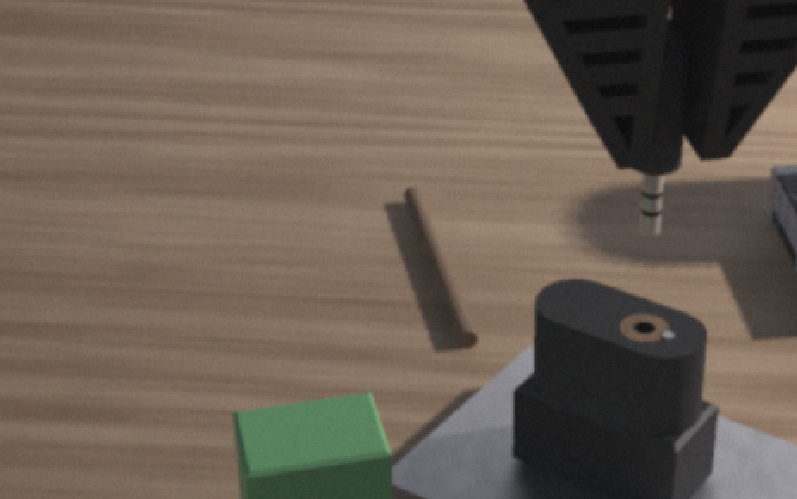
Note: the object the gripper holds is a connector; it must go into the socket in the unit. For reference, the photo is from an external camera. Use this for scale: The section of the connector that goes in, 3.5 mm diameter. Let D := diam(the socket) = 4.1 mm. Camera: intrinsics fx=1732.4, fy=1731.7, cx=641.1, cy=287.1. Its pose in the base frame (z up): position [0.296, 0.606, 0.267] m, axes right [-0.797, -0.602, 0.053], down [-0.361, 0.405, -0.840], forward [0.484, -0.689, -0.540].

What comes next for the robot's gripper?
It's lined up and straight, so guide it straight in.

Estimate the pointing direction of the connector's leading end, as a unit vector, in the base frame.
[0.00, 0.00, -1.00]

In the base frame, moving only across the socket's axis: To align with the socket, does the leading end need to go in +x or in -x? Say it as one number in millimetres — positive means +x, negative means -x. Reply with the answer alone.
-0.1

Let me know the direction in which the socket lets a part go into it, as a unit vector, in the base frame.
[0.00, 0.00, -1.00]

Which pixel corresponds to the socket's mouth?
(644, 328)

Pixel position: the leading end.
(649, 232)

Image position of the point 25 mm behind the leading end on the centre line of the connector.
(658, 104)

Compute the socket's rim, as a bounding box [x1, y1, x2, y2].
[633, 321, 655, 334]

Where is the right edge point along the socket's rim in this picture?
(655, 328)

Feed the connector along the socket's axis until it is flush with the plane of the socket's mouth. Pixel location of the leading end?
(643, 328)
